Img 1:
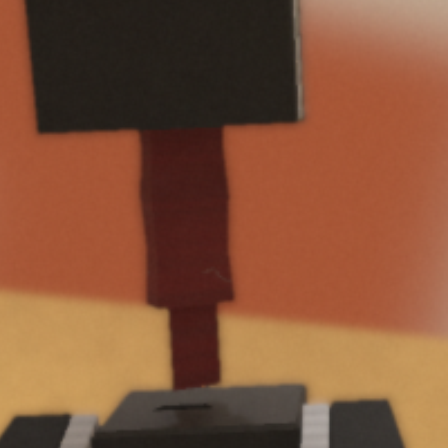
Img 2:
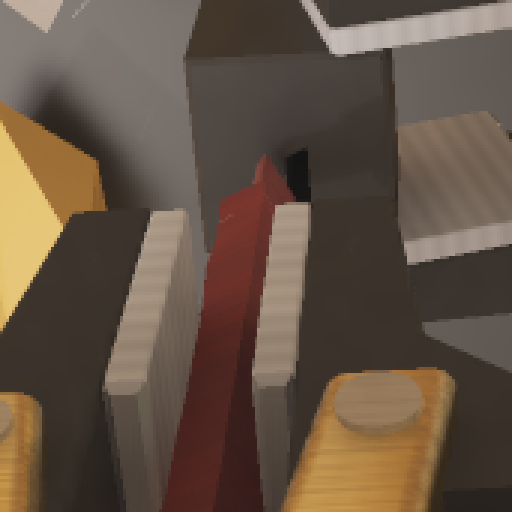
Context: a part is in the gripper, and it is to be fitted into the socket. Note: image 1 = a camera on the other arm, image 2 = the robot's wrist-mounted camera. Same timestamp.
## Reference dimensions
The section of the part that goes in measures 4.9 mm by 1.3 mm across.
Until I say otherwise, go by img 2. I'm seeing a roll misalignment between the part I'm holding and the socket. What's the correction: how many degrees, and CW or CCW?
25° CW
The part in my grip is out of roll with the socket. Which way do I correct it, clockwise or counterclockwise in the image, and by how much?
Clockwise, by 25°.
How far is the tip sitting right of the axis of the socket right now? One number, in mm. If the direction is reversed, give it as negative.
-2.0
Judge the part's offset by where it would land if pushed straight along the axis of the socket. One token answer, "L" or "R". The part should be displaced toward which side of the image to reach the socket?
R
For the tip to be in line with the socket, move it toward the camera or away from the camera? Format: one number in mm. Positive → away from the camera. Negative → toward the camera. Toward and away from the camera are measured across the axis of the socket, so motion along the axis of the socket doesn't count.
+0.5
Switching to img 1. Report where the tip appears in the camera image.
x=195, y=386
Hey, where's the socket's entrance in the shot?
x=183, y=407
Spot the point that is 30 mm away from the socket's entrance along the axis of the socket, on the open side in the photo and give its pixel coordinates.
x=164, y=79
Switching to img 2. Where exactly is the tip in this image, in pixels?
x=274, y=177
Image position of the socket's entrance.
x=298, y=178
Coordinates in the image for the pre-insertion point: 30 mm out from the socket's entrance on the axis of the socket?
x=271, y=393
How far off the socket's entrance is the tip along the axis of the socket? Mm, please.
1.5 mm
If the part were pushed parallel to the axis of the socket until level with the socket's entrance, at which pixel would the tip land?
x=275, y=169
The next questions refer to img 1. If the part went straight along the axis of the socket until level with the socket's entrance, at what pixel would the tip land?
x=196, y=401
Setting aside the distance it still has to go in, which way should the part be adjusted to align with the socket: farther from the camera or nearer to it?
Nearer
